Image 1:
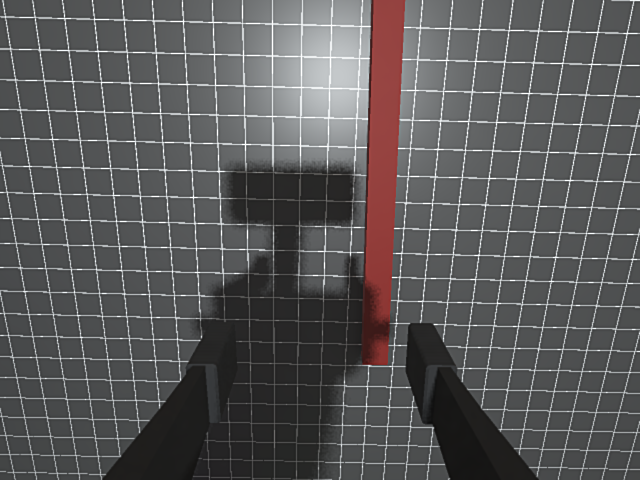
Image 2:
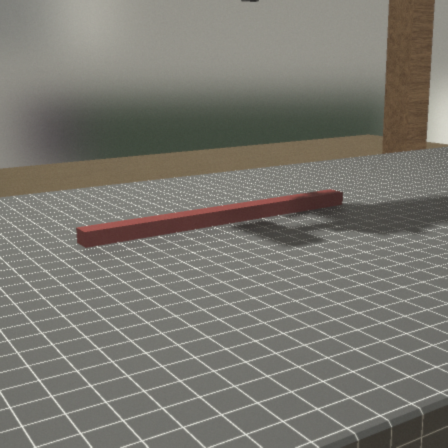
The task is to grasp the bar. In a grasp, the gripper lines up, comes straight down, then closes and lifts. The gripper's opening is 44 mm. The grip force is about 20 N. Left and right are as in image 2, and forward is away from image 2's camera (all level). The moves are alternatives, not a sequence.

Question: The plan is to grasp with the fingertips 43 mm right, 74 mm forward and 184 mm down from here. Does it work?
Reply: Yes

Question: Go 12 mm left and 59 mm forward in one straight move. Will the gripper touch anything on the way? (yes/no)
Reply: no

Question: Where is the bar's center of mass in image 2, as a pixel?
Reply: [223, 214]

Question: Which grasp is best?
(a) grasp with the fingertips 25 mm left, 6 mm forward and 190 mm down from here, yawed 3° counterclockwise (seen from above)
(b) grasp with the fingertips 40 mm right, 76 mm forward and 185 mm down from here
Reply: (b)

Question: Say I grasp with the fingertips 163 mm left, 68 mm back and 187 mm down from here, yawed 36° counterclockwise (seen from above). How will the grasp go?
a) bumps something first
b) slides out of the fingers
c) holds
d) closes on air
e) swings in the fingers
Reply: d

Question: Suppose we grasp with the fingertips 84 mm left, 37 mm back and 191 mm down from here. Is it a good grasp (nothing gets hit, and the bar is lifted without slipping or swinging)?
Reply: No

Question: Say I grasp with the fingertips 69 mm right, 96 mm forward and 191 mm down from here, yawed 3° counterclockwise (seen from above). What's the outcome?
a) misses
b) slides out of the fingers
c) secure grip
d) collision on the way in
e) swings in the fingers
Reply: c

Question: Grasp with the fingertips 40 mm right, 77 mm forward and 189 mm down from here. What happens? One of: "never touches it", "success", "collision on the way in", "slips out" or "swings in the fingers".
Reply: success

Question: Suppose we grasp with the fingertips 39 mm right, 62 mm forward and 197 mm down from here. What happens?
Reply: A finger hits the table on the way in.
